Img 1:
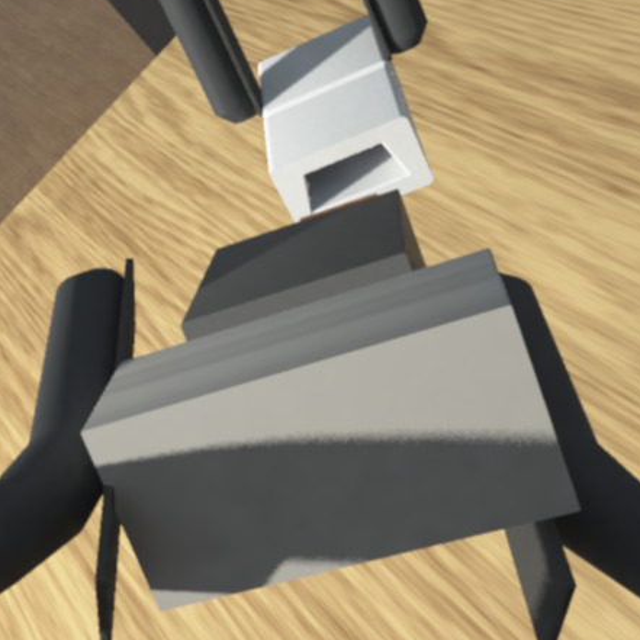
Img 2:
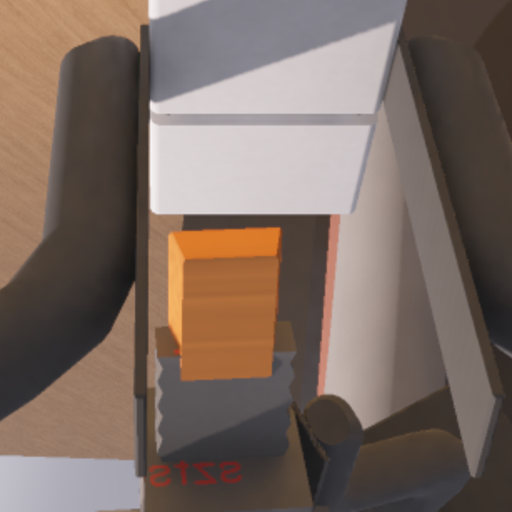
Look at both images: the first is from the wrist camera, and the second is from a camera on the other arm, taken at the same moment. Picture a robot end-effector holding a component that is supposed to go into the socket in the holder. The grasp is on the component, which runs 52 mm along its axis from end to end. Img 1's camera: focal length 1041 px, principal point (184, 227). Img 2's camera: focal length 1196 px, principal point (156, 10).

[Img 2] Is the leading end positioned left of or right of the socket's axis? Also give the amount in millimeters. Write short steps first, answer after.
Leading end at (228, 243), socket at (250, 162)
Gap along the axis ≈ 10.1 mm
Pushed straight in, it lands at (234, 180)
Its miss has a component of 14.7 px left
Scale that way ≈ 12.36 px/mm
Offset = 14.7 / 12.36 = 1.2 mm
Final answer: Left, 1.2 mm

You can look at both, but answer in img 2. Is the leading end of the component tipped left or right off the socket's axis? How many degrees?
Left, 3°

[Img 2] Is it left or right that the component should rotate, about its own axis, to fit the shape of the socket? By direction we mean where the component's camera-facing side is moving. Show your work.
Across its leading end, its midline runs from (174, 245) to (282, 241)
Matched to the socket, that would run from (174, 243) to (282, 243)
So it's rolled about 3° right
Final answer: Left

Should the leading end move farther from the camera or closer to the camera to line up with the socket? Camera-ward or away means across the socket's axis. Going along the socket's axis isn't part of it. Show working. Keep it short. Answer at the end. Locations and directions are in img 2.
Img 2: leading end at (228, 243), socket at (250, 162)
Img 1: leading end at (344, 221), socket at (351, 177)
Let g be the gap along the axis, d the offset away from img 2's camera, and s the offset to the right in img 2
s ≈ -1.2 mm
In img 2 it looks 7.1 mm out along the axis: 0.55 g - 0.84 d - 0.01 s = 7.1
In img 1 it looks 4.3 mm out along the axis: 0.55 g + 0.79 d - 0.27 s = 4.3
Solving: g = 10.0 mm, d = -1.9 mm
Final answer: Farther

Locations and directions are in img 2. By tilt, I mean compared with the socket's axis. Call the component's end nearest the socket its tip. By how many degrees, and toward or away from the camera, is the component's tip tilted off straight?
21 degrees, away from the camera.

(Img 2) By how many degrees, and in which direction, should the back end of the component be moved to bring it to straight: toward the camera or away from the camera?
21°, away from the camera
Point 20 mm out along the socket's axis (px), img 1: (376, 287)
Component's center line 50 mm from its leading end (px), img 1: (323, 452)
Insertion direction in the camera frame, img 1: [0.01, -0.57, 0.82]
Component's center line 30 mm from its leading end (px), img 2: (219, 478)
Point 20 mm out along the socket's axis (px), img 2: (237, 278)
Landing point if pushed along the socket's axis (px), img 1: (333, 170)

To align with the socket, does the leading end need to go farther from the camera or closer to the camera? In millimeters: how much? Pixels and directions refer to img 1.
Farther, 1.4 mm

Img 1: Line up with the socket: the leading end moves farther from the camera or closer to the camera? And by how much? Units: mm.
Farther, 1.4 mm
